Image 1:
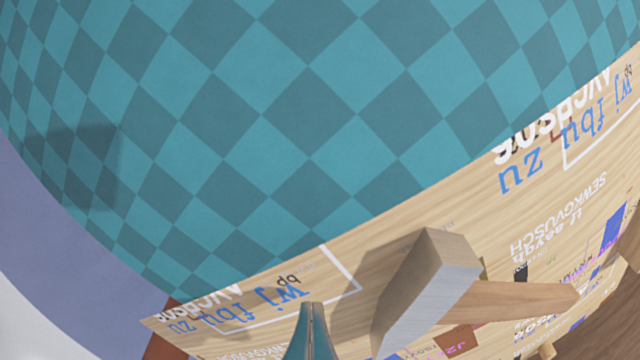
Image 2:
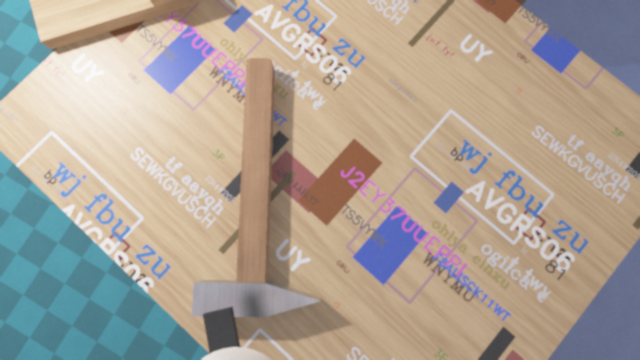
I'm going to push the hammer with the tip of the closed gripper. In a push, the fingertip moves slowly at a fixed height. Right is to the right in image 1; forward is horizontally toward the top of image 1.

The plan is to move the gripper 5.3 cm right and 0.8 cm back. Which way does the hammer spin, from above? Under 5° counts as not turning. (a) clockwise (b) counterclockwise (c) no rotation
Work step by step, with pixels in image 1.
The push goes from [311, 304] to [418, 307].
In image 1, it goes mostly right.
The center of mass is at [431, 301]. Projected to the push's height, it's at [434, 307].
The push's line passes through the center of mass.
Pushing right, through the center of mass, slides it with almost no turn.
Answer: c

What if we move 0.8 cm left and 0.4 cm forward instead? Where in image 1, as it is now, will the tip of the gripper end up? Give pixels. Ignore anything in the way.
[293, 299]

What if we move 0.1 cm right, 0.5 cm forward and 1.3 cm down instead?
[314, 278]

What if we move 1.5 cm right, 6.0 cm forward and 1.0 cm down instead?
[351, 180]
